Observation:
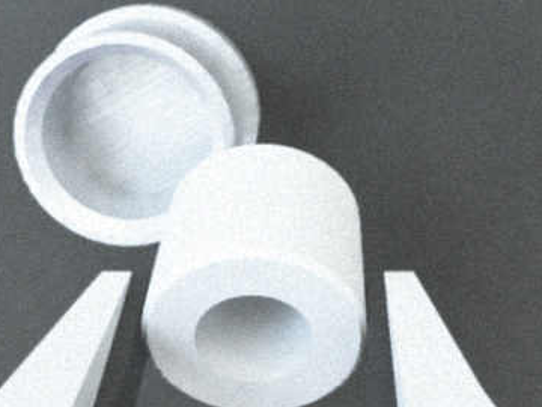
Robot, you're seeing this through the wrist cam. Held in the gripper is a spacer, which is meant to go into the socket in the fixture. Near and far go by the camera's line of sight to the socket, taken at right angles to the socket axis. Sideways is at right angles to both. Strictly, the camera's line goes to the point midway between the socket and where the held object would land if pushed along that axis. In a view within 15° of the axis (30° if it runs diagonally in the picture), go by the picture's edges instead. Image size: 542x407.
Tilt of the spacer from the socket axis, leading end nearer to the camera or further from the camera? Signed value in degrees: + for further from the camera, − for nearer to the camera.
-15
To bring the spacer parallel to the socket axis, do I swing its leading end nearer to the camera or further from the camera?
further
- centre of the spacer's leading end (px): x=264, y=224
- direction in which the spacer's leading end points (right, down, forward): [0.00, -0.47, 0.88]
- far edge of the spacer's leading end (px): x=221, y=286
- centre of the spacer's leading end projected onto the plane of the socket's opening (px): x=272, y=189
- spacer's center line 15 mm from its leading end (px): x=257, y=304
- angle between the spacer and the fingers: 0 degrees
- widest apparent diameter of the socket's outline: 176 px
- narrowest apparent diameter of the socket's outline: 165 px
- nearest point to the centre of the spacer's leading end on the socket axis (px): x=96, y=171
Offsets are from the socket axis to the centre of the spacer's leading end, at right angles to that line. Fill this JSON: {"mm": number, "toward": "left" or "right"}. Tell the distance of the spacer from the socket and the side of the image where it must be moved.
{"mm": 23.2, "toward": "left"}
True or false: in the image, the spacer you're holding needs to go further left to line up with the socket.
True
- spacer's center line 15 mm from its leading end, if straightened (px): x=253, y=272
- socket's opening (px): x=123, y=142
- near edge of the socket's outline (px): x=162, y=67
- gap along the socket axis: 14.2 mm
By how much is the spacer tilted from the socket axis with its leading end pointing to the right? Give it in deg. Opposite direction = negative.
-9
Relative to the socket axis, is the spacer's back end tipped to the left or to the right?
right
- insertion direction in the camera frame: [0.02, -0.19, 0.98]
